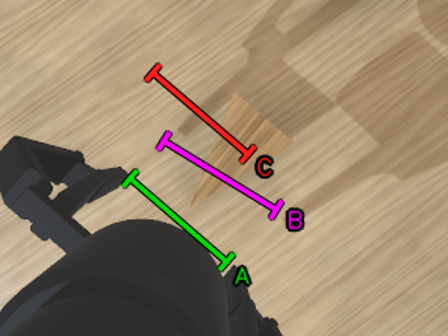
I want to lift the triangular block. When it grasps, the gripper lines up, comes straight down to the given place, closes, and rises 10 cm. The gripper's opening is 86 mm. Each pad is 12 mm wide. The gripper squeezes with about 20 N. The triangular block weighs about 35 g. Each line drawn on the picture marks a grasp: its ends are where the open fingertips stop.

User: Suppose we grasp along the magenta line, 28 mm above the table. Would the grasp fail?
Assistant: No.
